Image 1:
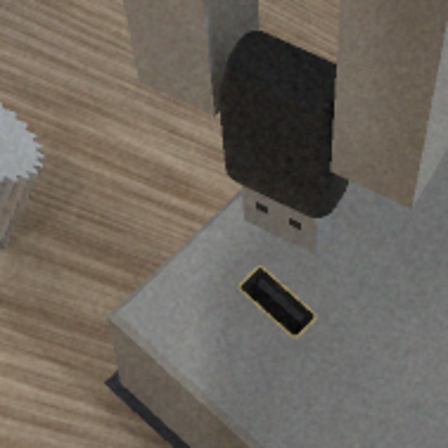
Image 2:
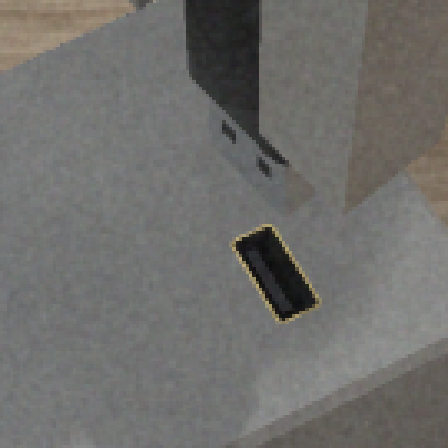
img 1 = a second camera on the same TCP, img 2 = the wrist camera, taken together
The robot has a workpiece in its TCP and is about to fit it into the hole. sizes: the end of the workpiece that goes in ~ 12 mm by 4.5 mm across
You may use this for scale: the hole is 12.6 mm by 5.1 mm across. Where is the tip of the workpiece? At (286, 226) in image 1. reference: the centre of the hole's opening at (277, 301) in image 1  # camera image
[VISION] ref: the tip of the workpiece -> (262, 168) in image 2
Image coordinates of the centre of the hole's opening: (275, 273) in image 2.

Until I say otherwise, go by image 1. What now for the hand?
Tilt the workpiece's rear end 6° to the right and 3° toward the viewer, pivoting on its tip. Twist it 13° clockwise, as seen from its rear end. Move the workpiece 0.0006 m to the right and 0.0021 m toward the viewer. Then guide it straight in.

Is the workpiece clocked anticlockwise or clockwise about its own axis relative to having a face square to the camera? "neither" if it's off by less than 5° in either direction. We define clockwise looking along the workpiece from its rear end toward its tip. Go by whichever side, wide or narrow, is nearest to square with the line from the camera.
clockwise
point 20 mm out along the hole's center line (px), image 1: (287, 245)
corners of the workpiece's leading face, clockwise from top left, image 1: (258, 196), (330, 231), (315, 255), (243, 220)
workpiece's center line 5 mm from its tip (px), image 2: (263, 140)
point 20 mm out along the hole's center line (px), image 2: (268, 161)
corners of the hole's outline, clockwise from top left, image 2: (232, 243), (269, 225), (319, 303), (281, 322)
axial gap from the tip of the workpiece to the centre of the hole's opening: 0.0216 m
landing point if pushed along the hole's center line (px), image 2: (271, 288)
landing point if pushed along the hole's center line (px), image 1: (276, 289)
